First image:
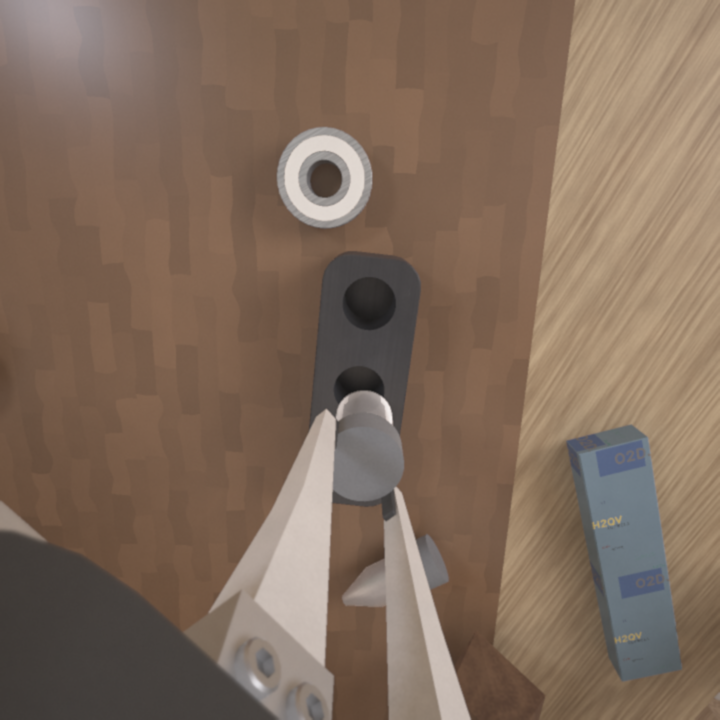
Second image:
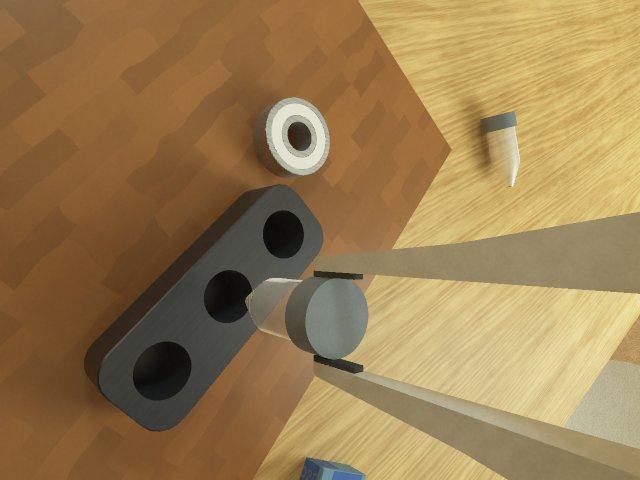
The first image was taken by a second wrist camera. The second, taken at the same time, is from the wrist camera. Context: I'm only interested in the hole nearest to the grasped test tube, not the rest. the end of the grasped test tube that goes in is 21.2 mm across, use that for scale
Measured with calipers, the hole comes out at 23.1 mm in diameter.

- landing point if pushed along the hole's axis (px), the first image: (364, 388)
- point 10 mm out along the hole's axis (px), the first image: (358, 398)
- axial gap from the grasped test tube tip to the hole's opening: 15 mm
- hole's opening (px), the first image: (359, 390)
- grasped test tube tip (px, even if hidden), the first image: (364, 399)
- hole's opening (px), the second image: (229, 296)
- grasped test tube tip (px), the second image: (250, 300)
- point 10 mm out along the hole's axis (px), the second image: (239, 298)
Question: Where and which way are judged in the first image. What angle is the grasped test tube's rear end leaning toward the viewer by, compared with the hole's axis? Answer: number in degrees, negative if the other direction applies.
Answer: 0.0
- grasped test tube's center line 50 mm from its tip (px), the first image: (363, 454)
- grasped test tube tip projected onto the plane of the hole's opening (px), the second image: (234, 297)
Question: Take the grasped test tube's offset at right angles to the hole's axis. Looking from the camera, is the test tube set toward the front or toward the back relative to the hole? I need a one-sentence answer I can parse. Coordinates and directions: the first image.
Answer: It is set toward the front.
